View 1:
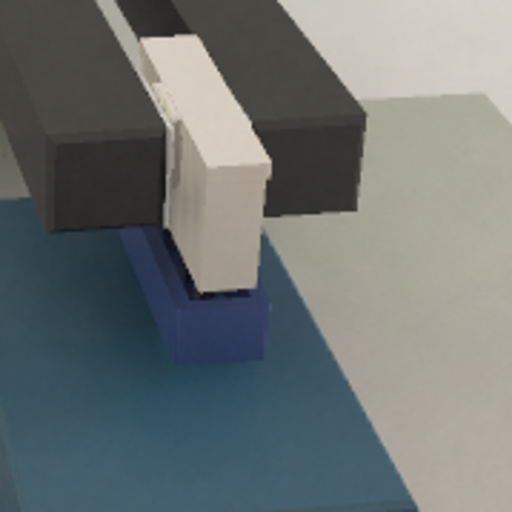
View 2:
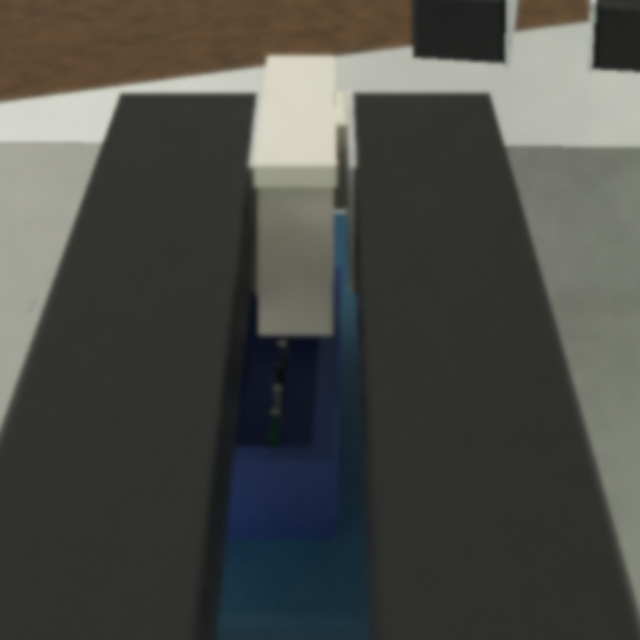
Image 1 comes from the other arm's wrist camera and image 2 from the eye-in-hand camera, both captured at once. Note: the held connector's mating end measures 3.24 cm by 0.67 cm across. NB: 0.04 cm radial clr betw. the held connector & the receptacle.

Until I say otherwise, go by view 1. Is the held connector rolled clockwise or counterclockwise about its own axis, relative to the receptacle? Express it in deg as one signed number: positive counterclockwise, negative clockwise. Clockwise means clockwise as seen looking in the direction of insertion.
1
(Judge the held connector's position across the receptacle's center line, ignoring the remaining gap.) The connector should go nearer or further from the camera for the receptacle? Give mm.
Further, 7.5 mm.
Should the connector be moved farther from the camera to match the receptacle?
Yes
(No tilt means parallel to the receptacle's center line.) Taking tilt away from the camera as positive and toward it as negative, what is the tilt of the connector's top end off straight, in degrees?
-2°
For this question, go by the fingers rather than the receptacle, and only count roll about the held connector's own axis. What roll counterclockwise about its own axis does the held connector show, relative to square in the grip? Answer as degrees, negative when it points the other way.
0
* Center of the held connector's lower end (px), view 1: (193, 222)
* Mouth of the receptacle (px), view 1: (190, 234)
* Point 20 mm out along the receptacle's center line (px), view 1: (198, 86)
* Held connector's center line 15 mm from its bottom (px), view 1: (201, 109)
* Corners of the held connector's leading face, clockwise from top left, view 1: (136, 161), (188, 158), (255, 289), (198, 294)
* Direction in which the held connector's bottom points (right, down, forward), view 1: [-0.01, 0.83, 0.55]
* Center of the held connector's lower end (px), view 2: (298, 263)
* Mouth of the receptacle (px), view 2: (279, 350)
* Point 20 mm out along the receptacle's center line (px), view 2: (278, 156)
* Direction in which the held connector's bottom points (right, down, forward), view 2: [0.00, 0.98, 0.19]
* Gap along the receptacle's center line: 5.6 mm
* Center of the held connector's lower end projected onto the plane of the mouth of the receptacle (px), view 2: (298, 314)
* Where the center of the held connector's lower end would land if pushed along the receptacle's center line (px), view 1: (190, 262)
